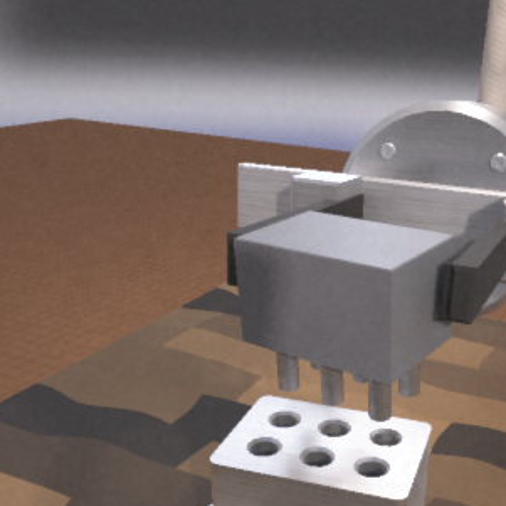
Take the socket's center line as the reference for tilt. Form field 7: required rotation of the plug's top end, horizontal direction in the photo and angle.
Right, 3°

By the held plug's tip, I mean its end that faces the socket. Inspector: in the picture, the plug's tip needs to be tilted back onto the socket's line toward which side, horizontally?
Left

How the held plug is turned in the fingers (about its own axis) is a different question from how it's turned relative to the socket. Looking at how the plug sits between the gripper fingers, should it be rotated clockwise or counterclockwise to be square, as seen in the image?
Counterclockwise

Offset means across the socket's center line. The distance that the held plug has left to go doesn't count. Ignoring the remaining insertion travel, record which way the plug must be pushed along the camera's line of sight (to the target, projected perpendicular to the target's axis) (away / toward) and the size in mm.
Toward, 6.0 mm

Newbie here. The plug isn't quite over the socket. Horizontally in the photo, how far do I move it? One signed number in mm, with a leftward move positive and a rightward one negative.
+4.6 mm

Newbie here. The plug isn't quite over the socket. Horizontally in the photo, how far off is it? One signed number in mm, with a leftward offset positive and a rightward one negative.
-4.6 mm

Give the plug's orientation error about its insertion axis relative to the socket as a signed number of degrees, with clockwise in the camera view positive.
18°
